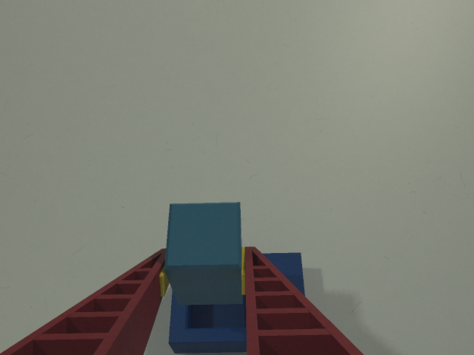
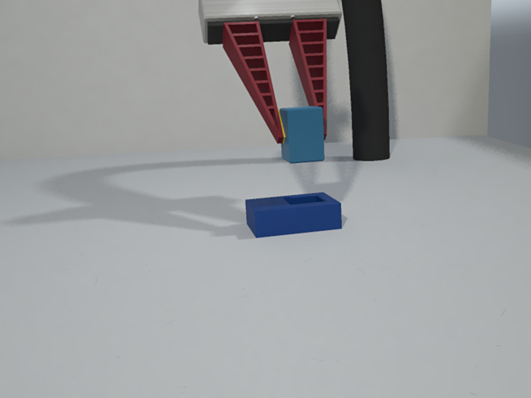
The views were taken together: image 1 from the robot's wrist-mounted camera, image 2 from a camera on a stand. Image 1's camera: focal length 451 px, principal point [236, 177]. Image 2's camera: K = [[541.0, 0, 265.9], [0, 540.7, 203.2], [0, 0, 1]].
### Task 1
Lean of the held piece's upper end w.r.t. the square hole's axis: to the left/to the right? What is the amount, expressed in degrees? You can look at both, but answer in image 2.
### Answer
0°
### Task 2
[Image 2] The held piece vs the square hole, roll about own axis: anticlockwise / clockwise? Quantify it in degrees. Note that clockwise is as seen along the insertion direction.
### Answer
0°
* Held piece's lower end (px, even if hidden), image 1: [211, 274]
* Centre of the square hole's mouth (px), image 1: [216, 298]
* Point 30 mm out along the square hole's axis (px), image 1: [211, 277]
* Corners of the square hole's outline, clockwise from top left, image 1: [189, 273], [243, 271], [244, 326], [186, 327]
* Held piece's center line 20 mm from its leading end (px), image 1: [208, 257]
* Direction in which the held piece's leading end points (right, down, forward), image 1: [0.03, 0.56, 0.83]
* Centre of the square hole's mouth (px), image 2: [304, 199]
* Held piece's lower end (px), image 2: [302, 160]
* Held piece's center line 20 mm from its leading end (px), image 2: [301, 135]
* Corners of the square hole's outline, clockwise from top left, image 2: [283, 197], [316, 194], [326, 201], [291, 204]
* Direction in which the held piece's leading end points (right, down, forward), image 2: [0.06, 0.97, 0.22]
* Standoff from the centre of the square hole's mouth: 32 mm
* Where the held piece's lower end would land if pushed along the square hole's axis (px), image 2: [304, 199]
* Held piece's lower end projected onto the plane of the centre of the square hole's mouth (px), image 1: [216, 298]
